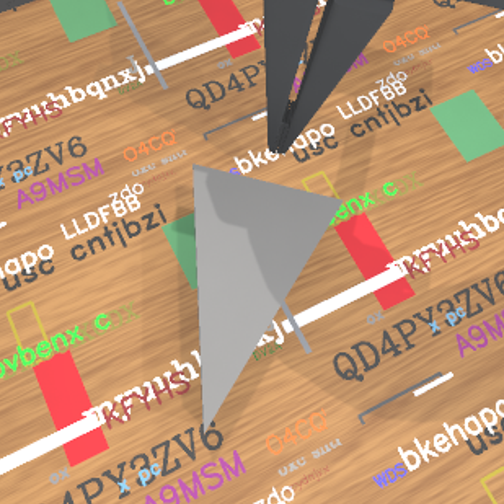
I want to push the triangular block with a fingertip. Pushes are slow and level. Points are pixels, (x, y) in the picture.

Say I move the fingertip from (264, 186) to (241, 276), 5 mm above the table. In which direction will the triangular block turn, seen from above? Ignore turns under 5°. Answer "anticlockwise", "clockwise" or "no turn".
no turn
